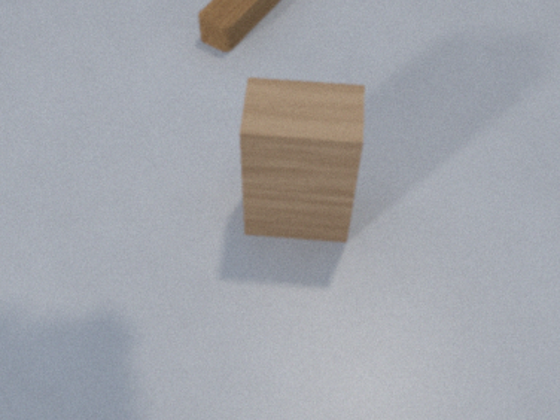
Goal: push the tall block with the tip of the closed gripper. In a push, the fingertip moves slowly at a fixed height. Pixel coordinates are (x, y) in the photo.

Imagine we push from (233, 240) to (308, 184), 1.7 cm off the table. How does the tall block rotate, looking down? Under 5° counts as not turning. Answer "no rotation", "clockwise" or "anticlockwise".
clockwise
